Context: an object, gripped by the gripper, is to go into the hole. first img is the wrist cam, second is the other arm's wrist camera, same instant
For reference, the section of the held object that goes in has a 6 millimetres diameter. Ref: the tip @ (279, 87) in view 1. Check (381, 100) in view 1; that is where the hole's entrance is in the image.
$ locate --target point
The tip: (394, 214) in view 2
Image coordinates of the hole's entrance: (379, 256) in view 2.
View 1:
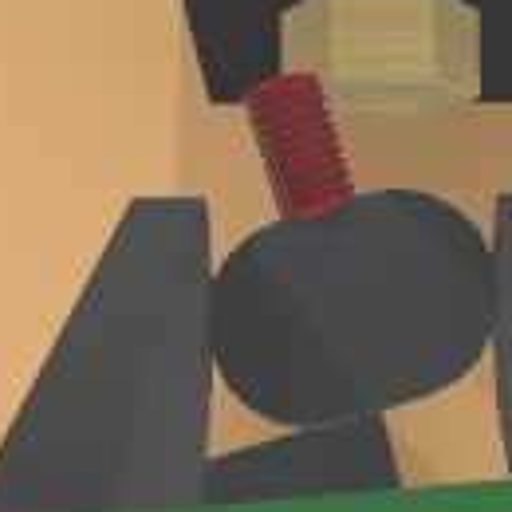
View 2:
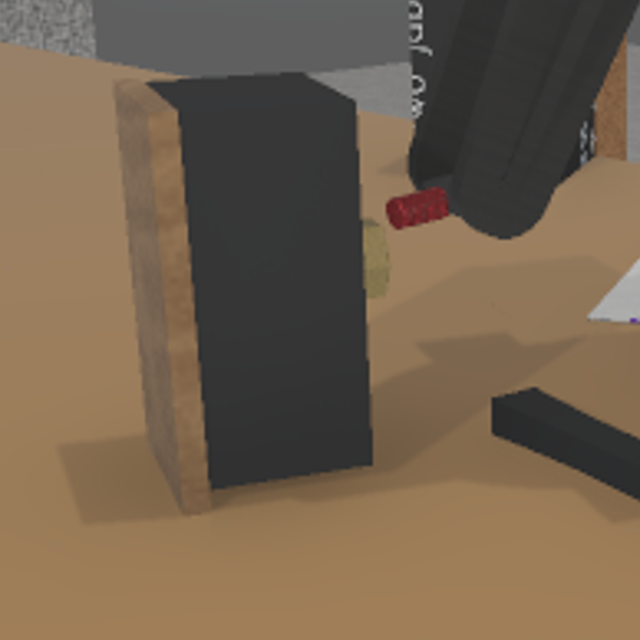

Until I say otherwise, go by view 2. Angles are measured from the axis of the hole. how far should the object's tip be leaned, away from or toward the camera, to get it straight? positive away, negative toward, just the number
+16°
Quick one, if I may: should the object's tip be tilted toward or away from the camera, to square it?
Away
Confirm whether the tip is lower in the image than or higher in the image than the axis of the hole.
higher
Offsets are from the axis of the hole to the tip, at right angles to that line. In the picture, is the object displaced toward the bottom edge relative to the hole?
No
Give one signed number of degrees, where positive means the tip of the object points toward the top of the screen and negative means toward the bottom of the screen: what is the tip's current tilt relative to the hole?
-8
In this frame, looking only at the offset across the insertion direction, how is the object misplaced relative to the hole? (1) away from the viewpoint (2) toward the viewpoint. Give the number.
2
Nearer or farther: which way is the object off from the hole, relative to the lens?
Nearer
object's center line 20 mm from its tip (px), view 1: (365, 348)
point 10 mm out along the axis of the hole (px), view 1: (383, 229)
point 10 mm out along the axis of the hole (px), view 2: (431, 251)
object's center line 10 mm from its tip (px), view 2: (440, 202)
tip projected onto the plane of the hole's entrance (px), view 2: (389, 214)
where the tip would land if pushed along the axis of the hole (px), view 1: (279, 74)
